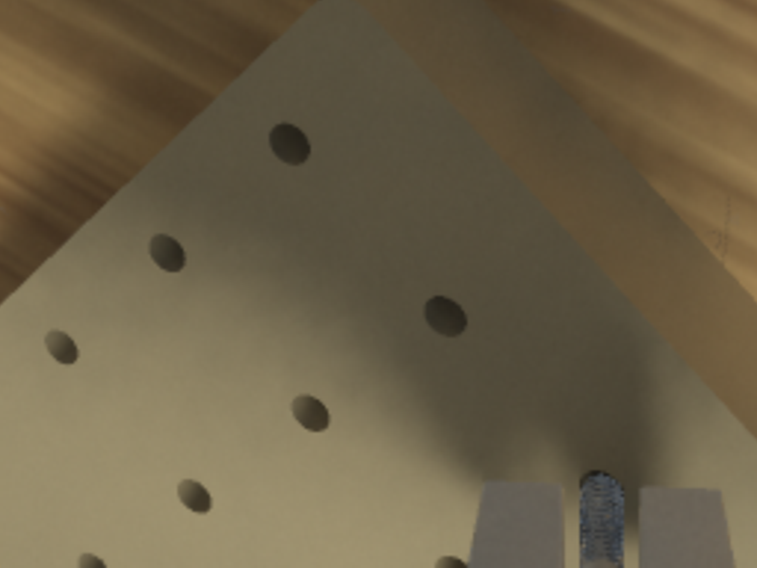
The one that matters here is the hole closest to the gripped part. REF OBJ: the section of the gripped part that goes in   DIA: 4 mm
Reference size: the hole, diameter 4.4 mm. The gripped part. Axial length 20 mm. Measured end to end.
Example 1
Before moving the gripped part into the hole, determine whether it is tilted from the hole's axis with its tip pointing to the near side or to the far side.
Far side
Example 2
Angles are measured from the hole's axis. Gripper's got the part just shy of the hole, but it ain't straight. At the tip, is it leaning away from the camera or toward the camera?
Away
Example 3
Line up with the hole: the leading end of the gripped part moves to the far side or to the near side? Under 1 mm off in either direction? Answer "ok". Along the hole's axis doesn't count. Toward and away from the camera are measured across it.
ok
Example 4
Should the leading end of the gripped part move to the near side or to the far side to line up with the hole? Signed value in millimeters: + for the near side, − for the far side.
-0.5
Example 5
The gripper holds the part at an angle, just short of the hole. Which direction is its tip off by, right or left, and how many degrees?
Left, 15 degrees
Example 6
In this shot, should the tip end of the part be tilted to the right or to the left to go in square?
It should be tilted to the right.
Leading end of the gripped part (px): (601, 492)
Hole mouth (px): (601, 490)
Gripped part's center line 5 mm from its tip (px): (601, 533)
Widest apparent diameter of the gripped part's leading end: 43 px
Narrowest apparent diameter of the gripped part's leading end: 36 px
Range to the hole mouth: 13.4 cm
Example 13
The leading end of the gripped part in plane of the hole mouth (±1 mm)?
Yes
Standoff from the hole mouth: 0.7 mm
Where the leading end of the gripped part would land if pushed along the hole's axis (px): (603, 486)
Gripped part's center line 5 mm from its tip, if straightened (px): (585, 532)
